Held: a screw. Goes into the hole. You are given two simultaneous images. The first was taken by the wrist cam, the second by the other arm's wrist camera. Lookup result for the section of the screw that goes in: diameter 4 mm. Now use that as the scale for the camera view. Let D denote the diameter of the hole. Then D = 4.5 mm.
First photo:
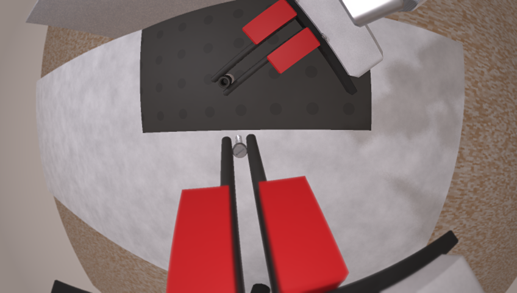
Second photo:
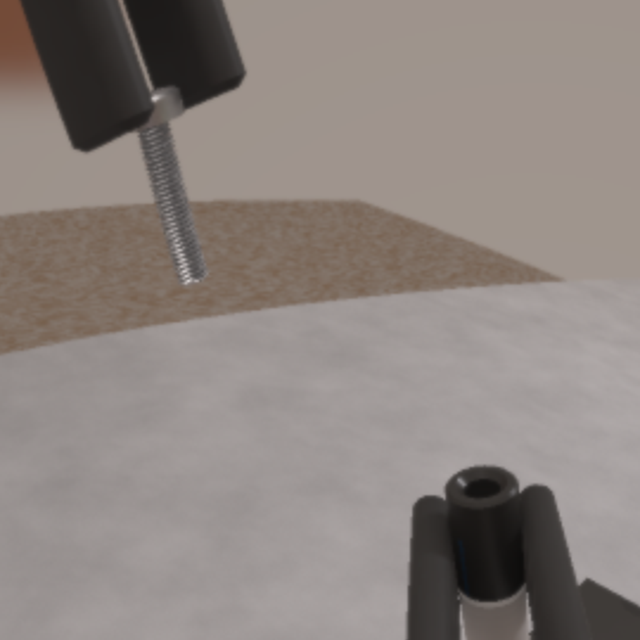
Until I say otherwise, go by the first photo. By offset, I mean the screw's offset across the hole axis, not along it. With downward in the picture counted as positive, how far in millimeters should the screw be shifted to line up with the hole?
-32 mm

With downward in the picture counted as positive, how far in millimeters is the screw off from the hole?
+32 mm

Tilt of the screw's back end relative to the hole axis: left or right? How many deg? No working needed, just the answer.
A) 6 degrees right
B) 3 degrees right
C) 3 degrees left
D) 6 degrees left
A

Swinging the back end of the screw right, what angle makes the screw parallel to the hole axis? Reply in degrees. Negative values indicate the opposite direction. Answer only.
-6

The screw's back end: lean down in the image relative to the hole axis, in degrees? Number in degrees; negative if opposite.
-3
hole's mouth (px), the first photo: [223, 82]
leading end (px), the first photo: [238, 137]
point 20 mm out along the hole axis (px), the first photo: [219, 85]
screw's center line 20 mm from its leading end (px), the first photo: [239, 149]
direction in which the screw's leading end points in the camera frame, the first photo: [-0.13, -0.35, 0.93]
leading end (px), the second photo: [193, 278]
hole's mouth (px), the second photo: [481, 483]
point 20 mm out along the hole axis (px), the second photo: [465, 324]
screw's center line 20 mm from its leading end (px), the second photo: [151, 120]
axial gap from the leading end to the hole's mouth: 26 mm
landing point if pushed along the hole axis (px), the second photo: [240, 460]
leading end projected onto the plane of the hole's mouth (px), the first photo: [240, 125]
